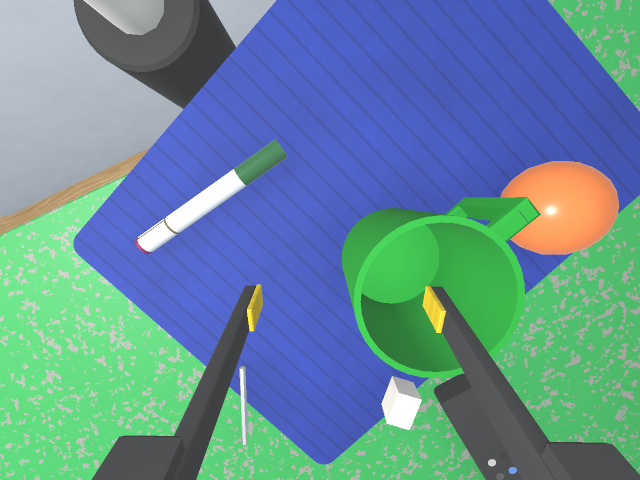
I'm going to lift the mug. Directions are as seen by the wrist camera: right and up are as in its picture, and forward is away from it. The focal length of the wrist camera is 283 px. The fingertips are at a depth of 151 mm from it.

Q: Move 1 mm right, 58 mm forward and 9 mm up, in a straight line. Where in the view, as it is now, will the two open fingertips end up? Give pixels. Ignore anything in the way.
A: (279, 267) and (396, 268)

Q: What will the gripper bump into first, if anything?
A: Nothing

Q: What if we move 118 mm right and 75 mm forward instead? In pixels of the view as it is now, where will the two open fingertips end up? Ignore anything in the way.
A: (429, 276) and (537, 276)

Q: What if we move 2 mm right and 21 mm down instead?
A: (266, 333) and (427, 334)

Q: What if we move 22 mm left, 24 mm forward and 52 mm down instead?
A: (234, 370) and (373, 371)

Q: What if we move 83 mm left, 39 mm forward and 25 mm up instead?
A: (151, 245) and (278, 246)

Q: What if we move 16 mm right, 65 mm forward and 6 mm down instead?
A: (300, 286) and (413, 287)

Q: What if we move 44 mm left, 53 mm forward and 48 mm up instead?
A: (216, 213) and (335, 213)

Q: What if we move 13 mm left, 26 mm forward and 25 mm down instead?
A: (250, 326) and (387, 327)
